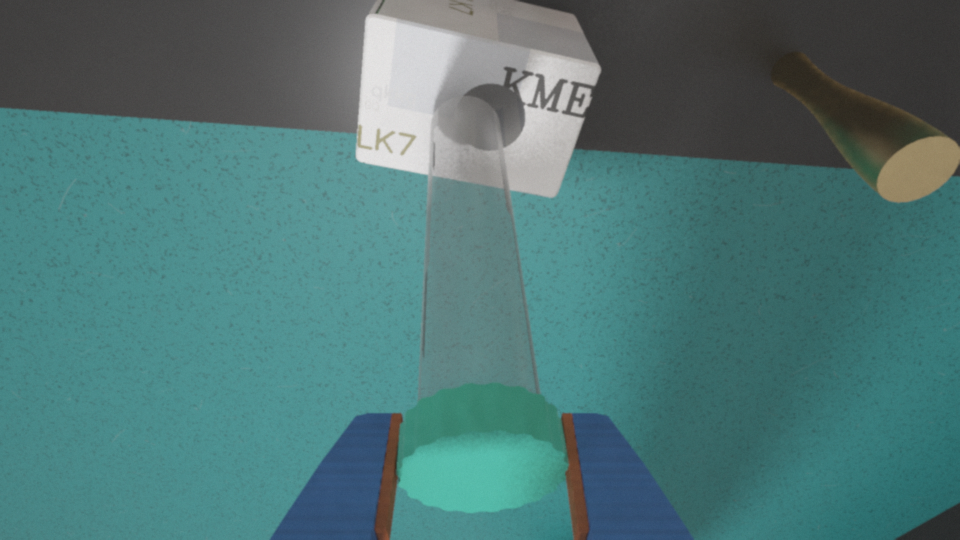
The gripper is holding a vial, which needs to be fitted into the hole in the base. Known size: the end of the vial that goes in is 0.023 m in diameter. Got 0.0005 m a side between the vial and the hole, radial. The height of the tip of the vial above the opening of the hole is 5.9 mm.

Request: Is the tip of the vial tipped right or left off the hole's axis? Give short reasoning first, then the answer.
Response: Tip at (465, 127)
50 mm back along its center line: (470, 219)
If it were straight, that would be at (460, 210)
The difference has a component of 9.4 px right
At about 3.84 px/mm, that's 9.4 / 3.84 = 2.4 mm
Its back end leans asin(2.4 / 50) = 3° that way, so its tip points left
Answer: Left

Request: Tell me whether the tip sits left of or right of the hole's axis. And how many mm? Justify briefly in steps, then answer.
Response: Tip at (465, 127), hole at (490, 118)
Gap along the axis ≈ 5.9 mm
Pushed straight in, it lands at (465, 119)
Its miss has a component of 24.6 px left
Scale that way ≈ 2.95 px/mm
Offset = 24.6 / 2.95 = 8.3 mm
Answer: 8.3 mm left

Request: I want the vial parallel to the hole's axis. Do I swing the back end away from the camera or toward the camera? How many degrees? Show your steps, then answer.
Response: Tip at (465, 127)
50 mm back along its center line: (470, 219)
If it were straight, that would be at (460, 210)
The difference has a component of 9.0 px away from the camera
At about 3.2 px/mm, that's 9.0 / 3.2 = 2.8 mm
Its back end leans asin(2.8 / 50) = 3° that way, so its tip points toward the camera
Answer: 3 degrees toward

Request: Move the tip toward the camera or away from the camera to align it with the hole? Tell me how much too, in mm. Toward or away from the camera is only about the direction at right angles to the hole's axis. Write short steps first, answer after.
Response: Tip at (465, 127), hole at (490, 118)
Gap along the axis ≈ 5.9 mm
Pushed straight in, it lands at (465, 119)
Its miss has a component of 1.8 px away from the camera
Scale that way ≈ 2.8 px/mm
Offset = 1.8 / 2.8 = 0.6 mm
Answer: 0.6 mm toward
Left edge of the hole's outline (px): (454, 117)
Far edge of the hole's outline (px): (489, 150)
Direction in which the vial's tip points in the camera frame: [-0.05, -0.68, 0.73]
